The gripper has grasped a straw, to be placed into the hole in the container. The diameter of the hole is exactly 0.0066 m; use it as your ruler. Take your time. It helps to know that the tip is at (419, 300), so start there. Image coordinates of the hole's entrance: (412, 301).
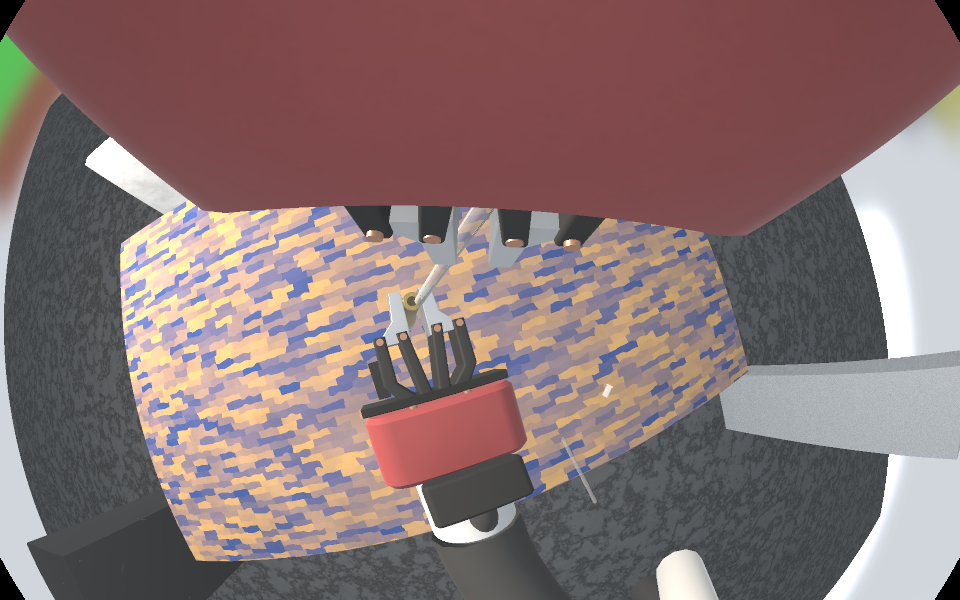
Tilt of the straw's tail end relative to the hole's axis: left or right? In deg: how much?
Right, 2.7°
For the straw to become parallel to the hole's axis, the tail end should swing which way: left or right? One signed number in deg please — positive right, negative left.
-2.7
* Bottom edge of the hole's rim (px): (411, 306)
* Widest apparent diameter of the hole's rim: 10 px
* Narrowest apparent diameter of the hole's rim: 10 px
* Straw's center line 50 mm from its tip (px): (434, 278)
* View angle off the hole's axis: 13.4°
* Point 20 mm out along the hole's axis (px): (414, 293)
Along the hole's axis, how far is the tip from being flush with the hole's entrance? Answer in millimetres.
Hard to tell from nearly end-on: probably 0 to 11 mm. A look from the side would settle it.
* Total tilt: 2.7°
